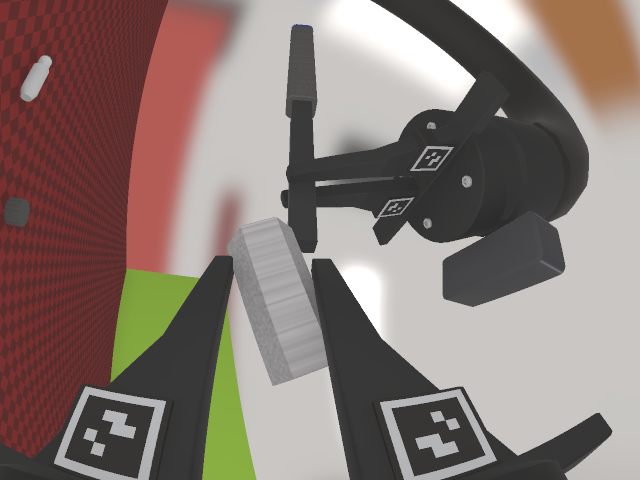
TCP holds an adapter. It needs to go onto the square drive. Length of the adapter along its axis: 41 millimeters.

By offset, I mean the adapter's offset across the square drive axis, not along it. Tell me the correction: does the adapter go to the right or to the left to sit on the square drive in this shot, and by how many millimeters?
To the right, 13.5 millimeters
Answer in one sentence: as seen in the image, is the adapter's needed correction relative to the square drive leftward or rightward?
Its needed correction is rightward.
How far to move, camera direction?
13.7 mm away from the camera.
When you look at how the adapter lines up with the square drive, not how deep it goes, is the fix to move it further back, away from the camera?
Yes
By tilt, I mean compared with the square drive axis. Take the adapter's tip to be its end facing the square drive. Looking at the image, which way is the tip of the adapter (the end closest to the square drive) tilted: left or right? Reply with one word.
left
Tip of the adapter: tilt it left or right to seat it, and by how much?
Right by 20°
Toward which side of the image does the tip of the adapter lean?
Left
